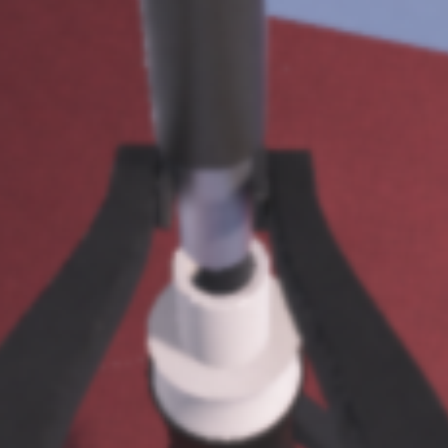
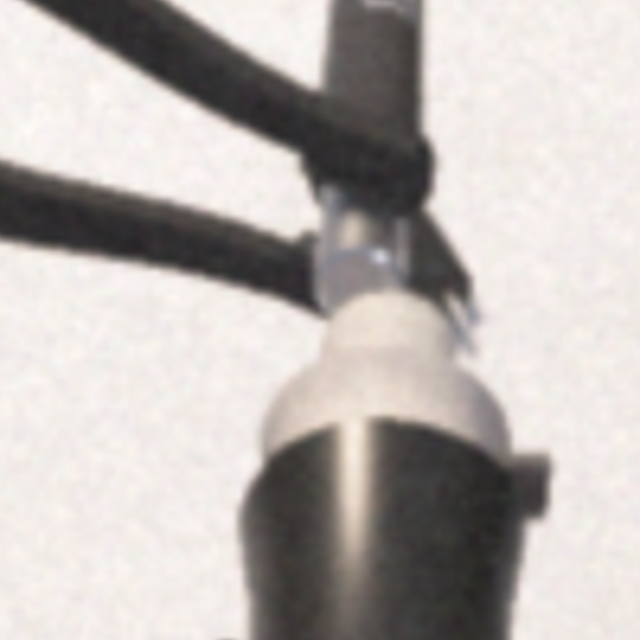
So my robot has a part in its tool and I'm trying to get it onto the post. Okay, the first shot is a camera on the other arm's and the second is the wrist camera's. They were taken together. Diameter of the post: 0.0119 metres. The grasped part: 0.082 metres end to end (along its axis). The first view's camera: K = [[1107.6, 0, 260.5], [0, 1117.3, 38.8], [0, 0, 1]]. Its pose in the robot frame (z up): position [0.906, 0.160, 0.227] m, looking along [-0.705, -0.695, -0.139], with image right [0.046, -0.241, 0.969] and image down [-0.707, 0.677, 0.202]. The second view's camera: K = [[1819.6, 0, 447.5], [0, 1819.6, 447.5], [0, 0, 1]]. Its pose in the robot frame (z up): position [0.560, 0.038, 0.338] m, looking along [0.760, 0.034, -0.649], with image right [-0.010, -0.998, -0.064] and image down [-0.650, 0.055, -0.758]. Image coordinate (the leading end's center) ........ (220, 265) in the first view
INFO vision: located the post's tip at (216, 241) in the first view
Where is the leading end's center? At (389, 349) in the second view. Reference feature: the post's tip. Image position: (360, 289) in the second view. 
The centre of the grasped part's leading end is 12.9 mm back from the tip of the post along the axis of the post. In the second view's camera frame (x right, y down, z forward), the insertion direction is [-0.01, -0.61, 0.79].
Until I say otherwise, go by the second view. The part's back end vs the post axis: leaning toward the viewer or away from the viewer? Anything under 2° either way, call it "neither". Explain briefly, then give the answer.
Leading end at (389, 349)
50 mm back along its center line: (380, 626)
If it were straight, that would be at (380, 626)
The difference has a component of 0.0 px away from the viewer
At about 7.18 px/mm, that's 0.0 / 7.18 = 0.0 mm
Its back end leans asin(0.0 / 50) = 0° that way
Final answer: neither
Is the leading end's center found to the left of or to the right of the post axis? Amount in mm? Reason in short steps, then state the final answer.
Leading end at (389, 349), post at (360, 289)
Gap along the axis ≈ 12.9 mm
Pushed straight on, it lands at (391, 293)
Its miss has a component of 31.2 px to the right
Scale that way ≈ 7.73 px/mm
Offset = 31.2 / 7.73 = 4.0 mm
Final answer: 4.0 mm right
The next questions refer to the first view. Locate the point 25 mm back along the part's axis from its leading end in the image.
(224, 341)
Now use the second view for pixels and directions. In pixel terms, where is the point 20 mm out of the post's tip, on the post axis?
(354, 379)
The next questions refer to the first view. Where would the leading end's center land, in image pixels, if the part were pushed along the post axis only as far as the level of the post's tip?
(218, 221)
